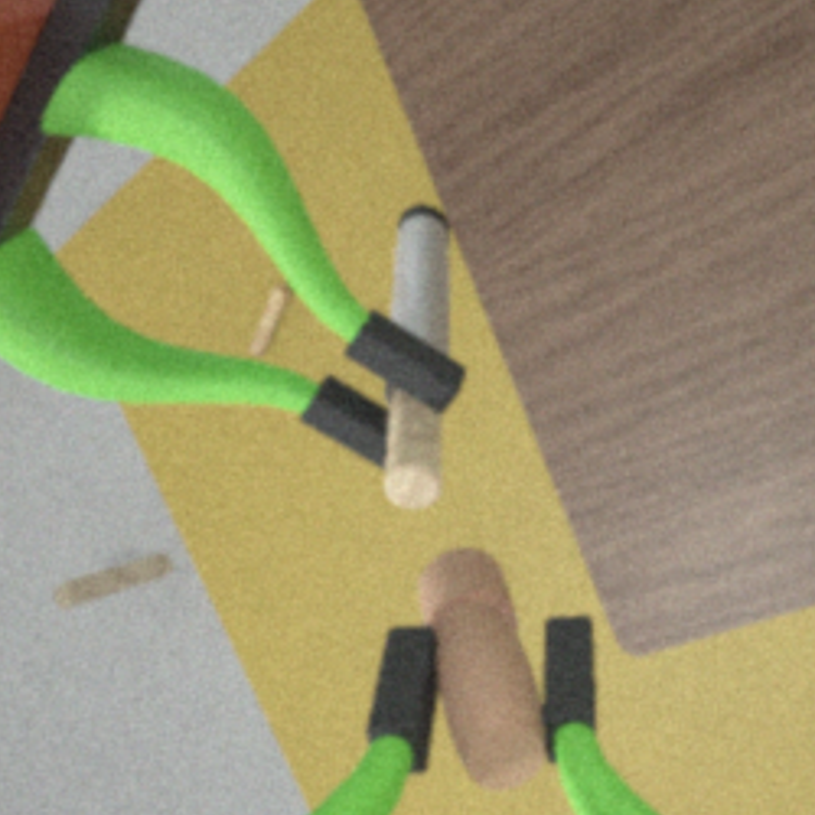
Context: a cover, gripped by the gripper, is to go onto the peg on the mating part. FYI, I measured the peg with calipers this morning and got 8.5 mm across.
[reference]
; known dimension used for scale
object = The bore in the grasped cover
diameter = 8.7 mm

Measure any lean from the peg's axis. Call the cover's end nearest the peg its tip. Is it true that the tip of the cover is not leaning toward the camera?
Yes
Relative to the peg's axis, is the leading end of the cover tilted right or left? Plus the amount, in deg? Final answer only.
left, 7°
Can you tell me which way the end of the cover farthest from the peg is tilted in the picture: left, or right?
Right
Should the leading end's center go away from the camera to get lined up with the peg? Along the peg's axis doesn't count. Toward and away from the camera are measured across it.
no
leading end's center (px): (461, 583)
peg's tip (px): (413, 489)
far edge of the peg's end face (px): (413, 507)
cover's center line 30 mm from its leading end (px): (493, 709)
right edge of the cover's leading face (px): (503, 580)
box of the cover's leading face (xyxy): [418, 546, 503, 619]
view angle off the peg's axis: 37°
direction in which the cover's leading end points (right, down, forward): [-0.31, -0.43, 0.85]
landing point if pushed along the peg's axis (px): (460, 531)
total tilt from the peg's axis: 12°
